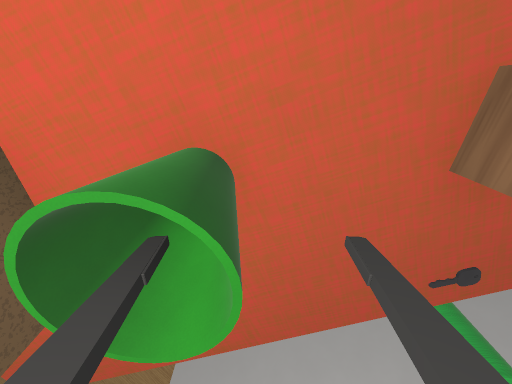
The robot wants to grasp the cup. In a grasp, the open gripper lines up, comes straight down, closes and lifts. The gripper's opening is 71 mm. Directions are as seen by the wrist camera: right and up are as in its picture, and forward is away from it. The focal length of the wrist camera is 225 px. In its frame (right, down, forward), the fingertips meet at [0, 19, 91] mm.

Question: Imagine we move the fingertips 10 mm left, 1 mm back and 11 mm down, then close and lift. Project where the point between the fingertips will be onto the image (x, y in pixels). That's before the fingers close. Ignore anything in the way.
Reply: [231, 267]

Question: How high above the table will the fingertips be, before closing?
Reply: 94 mm

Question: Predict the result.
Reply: It's held firmly, and lifts cleanly.

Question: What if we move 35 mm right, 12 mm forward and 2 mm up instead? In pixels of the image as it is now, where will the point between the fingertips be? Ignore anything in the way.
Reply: [332, 229]

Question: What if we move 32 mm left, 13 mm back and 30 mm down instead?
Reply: [163, 335]

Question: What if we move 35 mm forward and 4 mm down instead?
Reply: [256, 233]

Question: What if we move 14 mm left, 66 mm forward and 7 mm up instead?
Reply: [235, 210]

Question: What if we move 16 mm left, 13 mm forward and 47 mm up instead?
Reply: [221, 131]

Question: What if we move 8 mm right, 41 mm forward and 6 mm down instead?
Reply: [269, 236]

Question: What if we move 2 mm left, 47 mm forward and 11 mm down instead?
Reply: [252, 241]

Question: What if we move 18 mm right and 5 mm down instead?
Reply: [301, 251]
